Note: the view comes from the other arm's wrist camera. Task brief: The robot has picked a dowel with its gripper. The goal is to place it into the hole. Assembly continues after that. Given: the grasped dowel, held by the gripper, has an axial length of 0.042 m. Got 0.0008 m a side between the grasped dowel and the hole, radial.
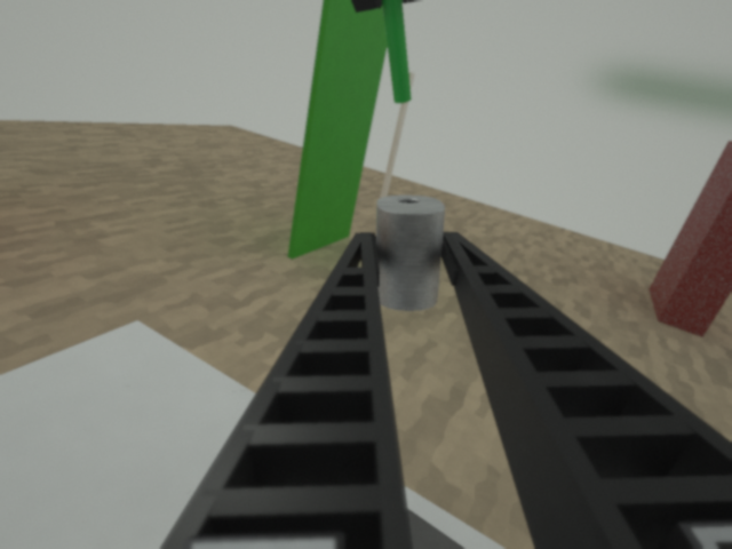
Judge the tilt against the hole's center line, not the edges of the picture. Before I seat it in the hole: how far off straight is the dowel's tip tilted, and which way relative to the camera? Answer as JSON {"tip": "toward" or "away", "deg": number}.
{"tip": "away", "deg": 19}
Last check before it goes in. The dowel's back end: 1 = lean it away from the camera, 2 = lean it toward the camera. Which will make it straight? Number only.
1
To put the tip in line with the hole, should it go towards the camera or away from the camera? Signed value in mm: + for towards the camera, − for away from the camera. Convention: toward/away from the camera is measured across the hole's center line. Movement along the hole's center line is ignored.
-3.9
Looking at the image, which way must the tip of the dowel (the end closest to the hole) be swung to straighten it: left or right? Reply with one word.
left
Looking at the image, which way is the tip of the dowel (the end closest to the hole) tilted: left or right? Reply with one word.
right
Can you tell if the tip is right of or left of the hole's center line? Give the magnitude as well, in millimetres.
Left, 3.0 mm
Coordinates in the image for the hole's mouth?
(408, 200)
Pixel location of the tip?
(402, 100)
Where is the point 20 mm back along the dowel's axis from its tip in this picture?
(393, 14)
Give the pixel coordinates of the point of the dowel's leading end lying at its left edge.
(393, 101)
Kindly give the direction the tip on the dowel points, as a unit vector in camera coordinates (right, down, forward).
[0.17, 0.75, 0.64]
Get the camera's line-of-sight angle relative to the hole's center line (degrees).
77°
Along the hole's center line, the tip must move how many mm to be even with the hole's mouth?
27.8 mm
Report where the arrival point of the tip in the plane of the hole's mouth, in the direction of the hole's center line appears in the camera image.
(398, 203)
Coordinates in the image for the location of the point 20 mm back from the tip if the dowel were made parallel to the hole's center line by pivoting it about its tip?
(406, 12)
